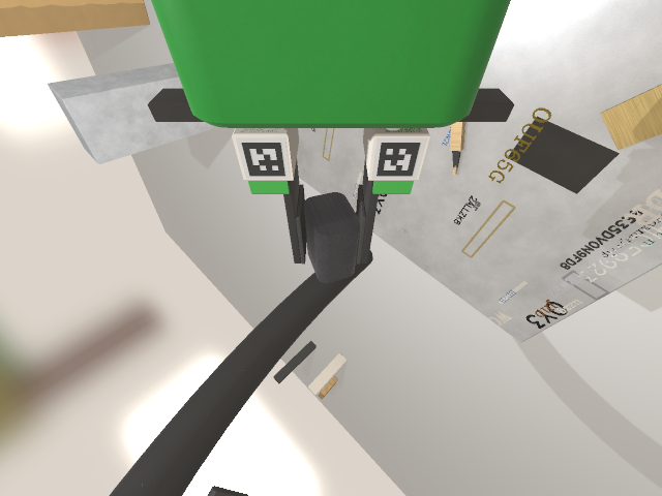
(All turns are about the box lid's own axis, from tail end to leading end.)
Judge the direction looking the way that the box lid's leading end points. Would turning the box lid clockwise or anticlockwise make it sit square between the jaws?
clockwise
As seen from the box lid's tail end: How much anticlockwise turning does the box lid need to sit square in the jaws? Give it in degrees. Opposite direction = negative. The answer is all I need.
-19.4
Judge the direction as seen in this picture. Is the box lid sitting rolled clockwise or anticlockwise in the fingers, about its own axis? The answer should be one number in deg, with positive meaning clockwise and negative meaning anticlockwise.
-19.4
